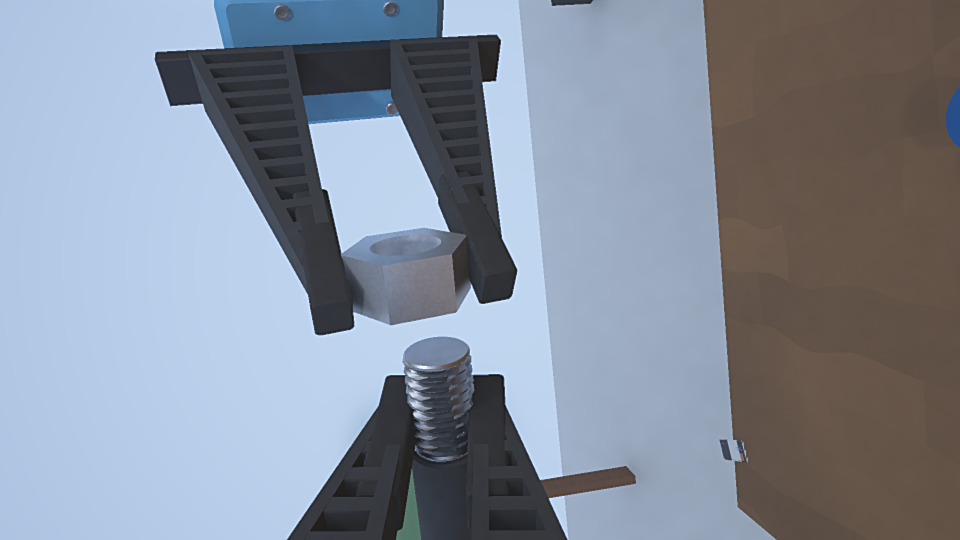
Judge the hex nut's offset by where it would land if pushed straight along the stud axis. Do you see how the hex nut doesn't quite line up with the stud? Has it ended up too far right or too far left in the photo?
It's ended up too far left.

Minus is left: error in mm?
-4 mm

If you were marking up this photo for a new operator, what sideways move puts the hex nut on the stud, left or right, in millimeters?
Right, 4 mm

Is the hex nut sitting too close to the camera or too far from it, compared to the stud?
Too far

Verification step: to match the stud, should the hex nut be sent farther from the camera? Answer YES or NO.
NO

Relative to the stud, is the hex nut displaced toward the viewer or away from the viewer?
Away from the viewer
